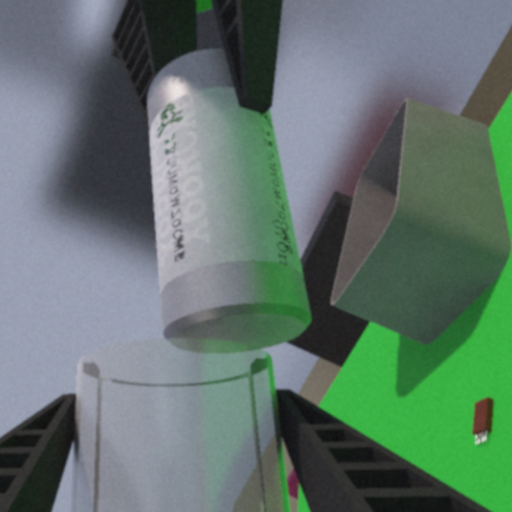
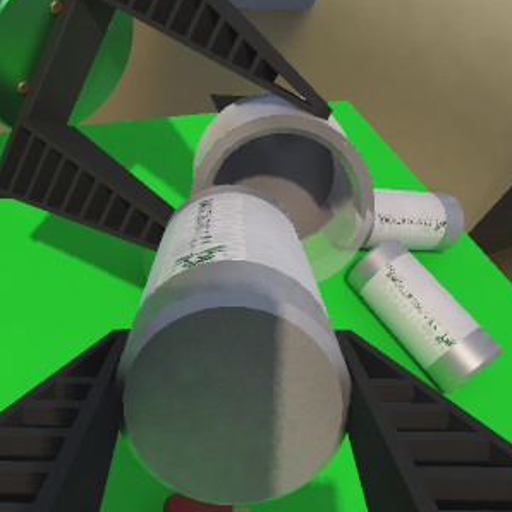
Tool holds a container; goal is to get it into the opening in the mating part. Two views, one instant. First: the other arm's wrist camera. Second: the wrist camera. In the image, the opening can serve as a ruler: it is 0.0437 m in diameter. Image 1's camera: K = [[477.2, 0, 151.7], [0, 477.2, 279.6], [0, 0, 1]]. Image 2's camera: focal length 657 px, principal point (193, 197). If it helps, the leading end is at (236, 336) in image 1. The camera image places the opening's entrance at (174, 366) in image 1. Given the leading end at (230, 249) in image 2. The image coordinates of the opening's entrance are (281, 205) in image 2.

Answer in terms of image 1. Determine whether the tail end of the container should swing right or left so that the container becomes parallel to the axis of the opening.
Right
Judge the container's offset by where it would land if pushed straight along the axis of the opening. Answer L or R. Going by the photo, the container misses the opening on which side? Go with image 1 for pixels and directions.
R
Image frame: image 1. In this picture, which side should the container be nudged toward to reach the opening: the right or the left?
It should be nudged toward the left.
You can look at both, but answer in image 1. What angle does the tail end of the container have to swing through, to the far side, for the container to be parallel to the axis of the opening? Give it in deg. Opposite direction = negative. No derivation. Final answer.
+1
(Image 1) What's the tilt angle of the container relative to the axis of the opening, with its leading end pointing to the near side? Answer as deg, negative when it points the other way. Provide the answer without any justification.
-1
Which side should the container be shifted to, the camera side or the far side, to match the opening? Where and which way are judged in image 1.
The far side, 7.2 mm.
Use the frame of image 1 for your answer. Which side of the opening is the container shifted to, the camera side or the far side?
The camera side, 7.2 mm.
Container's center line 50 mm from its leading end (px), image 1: (216, 185)
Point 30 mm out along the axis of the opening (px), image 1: (171, 272)
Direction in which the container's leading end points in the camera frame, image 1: [0.06, 0.92, -0.40]
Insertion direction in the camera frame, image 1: [0.01, 0.91, -0.41]
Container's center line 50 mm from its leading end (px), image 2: (231, 316)
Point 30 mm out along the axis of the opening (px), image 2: (289, 238)
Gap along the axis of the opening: 6.1 mm
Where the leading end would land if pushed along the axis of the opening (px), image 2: (230, 242)
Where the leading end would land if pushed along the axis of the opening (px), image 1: (238, 357)
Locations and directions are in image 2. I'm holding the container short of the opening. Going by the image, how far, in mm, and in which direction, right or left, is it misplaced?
16.6 mm, left
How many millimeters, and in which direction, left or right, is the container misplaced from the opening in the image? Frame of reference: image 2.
16.6 mm, left
